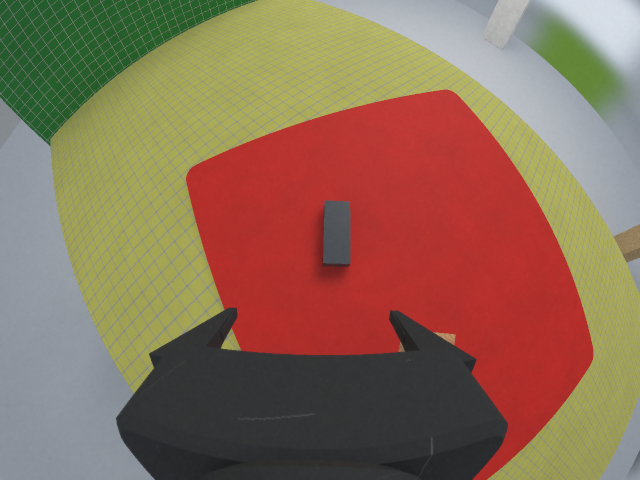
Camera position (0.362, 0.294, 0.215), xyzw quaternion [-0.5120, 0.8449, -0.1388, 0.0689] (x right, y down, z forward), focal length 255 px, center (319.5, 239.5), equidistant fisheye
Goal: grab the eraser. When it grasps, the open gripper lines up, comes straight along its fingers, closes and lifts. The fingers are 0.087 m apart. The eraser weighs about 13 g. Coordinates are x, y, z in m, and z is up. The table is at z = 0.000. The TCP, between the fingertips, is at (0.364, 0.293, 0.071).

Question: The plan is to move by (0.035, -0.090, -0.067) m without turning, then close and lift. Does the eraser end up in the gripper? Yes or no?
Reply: No

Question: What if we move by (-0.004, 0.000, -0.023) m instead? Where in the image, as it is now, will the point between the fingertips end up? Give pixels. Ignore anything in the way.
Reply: (315, 321)

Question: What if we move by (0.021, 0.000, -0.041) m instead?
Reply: (299, 290)

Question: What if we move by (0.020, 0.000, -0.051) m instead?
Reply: (300, 292)

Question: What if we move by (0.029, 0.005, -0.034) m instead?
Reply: (287, 282)

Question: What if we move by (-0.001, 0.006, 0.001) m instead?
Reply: (304, 322)

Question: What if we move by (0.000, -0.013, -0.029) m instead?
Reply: (331, 306)

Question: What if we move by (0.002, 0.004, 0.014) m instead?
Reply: (304, 314)
